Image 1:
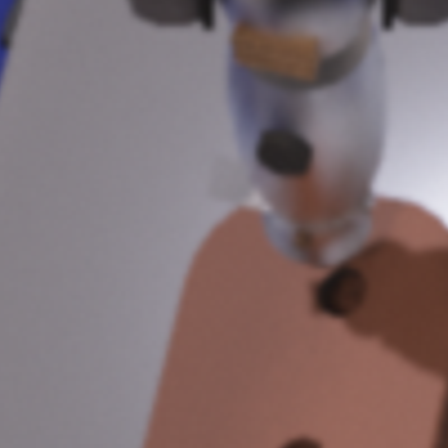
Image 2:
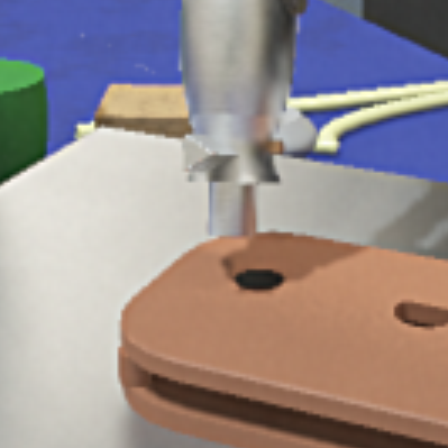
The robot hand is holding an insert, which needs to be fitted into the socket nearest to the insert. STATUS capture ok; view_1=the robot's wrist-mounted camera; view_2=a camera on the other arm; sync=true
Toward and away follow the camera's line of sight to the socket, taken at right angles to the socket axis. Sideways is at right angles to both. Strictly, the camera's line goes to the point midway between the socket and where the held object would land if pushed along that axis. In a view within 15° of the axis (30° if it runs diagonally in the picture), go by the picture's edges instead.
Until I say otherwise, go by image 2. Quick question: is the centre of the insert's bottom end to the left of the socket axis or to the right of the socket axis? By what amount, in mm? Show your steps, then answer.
Tip at (232, 236), socket at (259, 279)
Gap along the axis ≈ 6.9 mm
Pushed straight in, it lands at (232, 278)
Its miss has a component of 26.9 px to the left
Scale that way ≈ 6.67 px/mm
Offset = 26.9 / 6.67 = 4.0 mm
Final answer: 4.0 mm left

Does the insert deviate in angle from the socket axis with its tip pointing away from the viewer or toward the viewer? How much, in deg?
21° toward

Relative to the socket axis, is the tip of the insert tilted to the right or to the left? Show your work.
Tip at (232, 236)
30 mm back along its center line: (238, 34)
If it were straight, that would be at (231, 41)
The difference has a component of 6.5 px to the right
At about 6.91 px/mm, that's 6.5 / 6.91 = 0.9 mm
Its tail end leans asin(0.9 / 30) = 2° that way, so its tip points to the left
Final answer: Left

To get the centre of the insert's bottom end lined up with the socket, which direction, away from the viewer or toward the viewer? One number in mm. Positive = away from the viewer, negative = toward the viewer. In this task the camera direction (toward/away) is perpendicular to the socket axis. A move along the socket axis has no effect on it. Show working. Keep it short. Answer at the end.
Image 2: tip at (232, 236), socket at (259, 279)
Image 1: tip at (320, 245), socket at (341, 292)
Let g be the gap along the axis, d the offset away from image 2's camera, and s the offset to the right in image 2
s ≈ -4.0 mm
In image 2 it looks 6.4 mm out along the axis: 0.9 g + 0.44 d = 6.4
In image 1 it looks -2.5 mm across the axis (down is positive): -0.86 d + 0.5 s = -2.5
Solving: g = 6.8 mm, d = 0.6 mm
Final answer: -0.6

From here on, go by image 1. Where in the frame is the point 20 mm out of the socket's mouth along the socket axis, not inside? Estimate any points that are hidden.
(279, 231)

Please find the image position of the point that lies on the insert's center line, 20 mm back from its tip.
(313, 163)

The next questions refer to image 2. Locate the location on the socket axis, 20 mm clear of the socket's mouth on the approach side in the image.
(259, 154)

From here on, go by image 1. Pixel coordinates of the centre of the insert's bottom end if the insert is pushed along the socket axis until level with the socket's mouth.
(339, 265)

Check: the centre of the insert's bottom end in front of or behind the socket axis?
Behind

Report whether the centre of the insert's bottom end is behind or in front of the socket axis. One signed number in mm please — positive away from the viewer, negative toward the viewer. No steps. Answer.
3.2
